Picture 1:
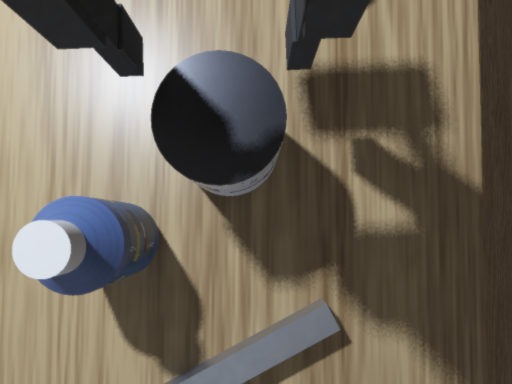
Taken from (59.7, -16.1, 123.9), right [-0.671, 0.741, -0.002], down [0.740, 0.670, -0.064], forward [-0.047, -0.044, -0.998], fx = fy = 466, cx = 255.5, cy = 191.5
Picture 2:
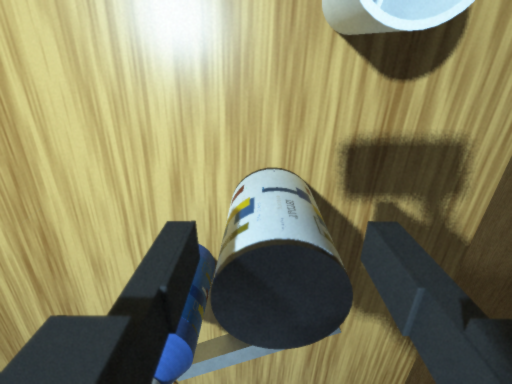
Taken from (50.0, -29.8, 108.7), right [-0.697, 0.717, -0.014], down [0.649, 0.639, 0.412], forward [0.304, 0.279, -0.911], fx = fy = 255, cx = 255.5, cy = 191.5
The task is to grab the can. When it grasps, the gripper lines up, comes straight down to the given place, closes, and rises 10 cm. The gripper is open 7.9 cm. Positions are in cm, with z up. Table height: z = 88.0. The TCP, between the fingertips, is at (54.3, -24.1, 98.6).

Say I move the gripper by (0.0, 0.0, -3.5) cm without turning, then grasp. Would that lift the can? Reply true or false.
false

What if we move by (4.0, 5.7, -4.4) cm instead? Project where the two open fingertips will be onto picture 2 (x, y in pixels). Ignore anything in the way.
(236, 281) and (342, 282)

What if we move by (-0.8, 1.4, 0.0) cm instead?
(231, 247) and (395, 247)
